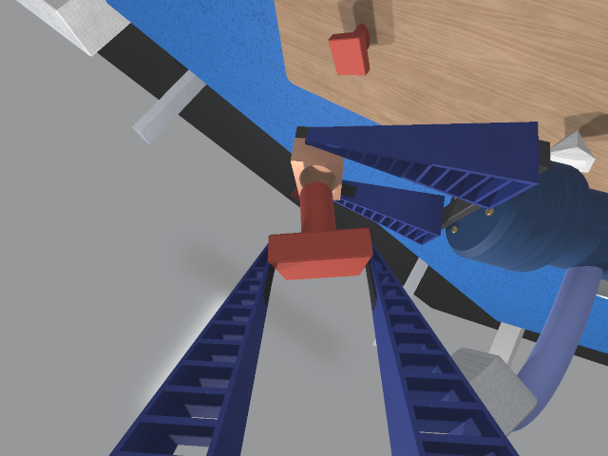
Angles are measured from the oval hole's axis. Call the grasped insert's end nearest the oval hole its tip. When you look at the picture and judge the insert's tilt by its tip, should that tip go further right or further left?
The tip should go further right.
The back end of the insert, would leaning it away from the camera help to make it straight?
Yes
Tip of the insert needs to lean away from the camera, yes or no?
No
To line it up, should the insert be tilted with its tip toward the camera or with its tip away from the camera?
Tilt it 3° with its tip toward the camera.
